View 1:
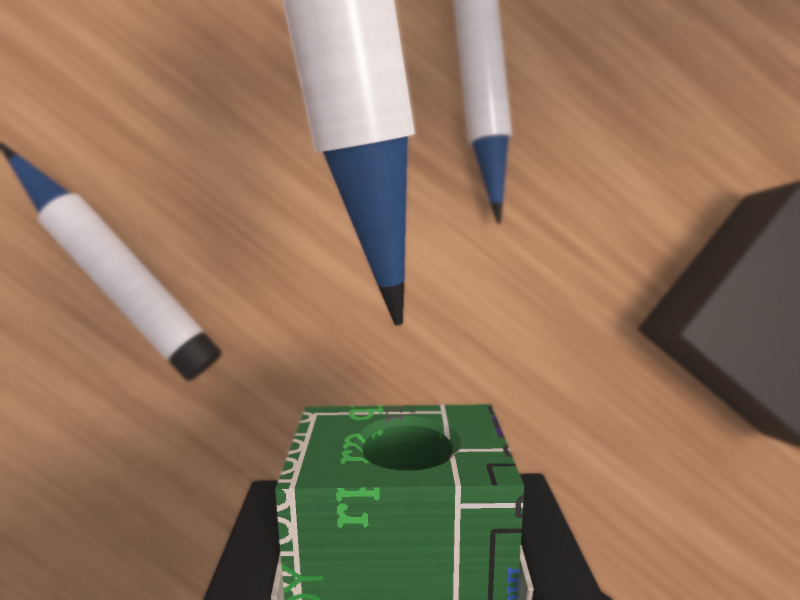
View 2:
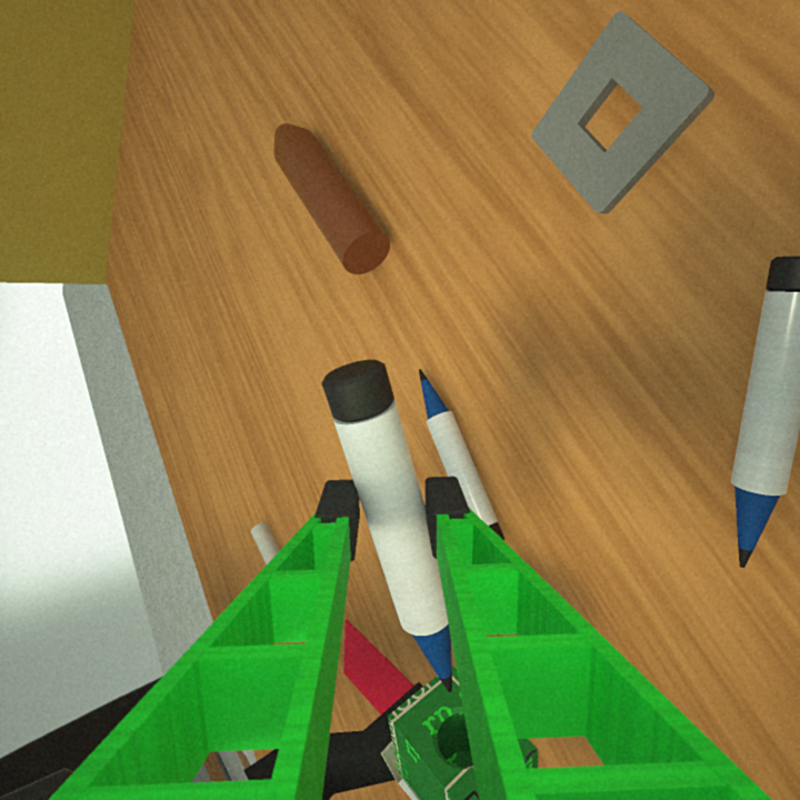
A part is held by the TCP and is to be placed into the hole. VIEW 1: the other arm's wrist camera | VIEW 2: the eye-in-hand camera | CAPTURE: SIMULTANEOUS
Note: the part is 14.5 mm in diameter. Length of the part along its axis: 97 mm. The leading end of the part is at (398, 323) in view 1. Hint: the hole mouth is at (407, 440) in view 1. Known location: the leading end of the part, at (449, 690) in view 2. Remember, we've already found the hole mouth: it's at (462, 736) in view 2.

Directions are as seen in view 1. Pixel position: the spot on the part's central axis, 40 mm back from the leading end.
(348, 53)
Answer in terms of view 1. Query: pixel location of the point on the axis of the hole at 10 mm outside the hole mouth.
(407, 387)
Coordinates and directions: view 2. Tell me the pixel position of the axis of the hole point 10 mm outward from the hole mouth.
(461, 715)
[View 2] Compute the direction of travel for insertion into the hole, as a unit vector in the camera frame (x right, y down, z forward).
[0.11, 0.90, 0.43]
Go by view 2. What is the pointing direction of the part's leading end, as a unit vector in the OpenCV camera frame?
[0.25, 0.91, 0.34]
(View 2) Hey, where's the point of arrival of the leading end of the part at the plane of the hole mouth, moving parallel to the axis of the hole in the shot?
(454, 737)
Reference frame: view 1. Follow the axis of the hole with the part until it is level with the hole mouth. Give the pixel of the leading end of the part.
(400, 447)
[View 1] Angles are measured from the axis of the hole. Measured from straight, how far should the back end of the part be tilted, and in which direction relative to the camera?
4°, away from the camera
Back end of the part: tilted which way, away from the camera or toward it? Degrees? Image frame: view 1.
Toward the camera, 4°
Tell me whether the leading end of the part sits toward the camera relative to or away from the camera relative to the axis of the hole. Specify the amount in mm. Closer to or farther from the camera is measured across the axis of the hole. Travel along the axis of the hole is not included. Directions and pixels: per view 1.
Toward, 2.1 mm
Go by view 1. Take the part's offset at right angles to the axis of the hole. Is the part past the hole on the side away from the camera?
No
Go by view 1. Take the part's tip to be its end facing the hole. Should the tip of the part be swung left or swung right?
It should be swung left.
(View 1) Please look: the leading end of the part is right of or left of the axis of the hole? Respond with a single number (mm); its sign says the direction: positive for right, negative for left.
-1.3
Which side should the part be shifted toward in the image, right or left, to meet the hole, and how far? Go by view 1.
Right, 1.3 mm
